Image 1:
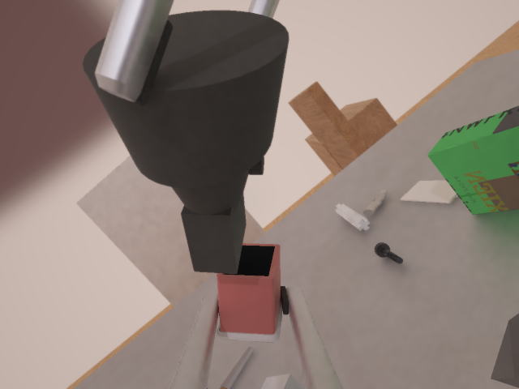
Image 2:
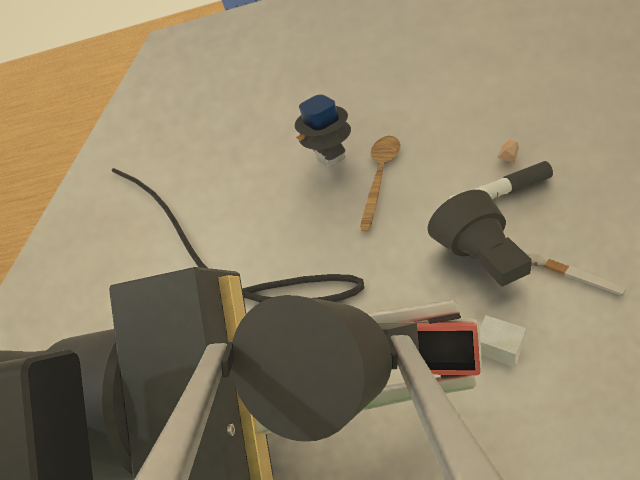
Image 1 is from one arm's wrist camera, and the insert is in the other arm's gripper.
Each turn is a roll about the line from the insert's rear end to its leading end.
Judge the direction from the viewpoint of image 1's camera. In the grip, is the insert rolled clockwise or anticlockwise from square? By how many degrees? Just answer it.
1° anticlockwise
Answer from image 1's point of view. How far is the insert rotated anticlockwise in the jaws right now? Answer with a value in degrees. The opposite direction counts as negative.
1
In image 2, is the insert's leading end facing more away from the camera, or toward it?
away
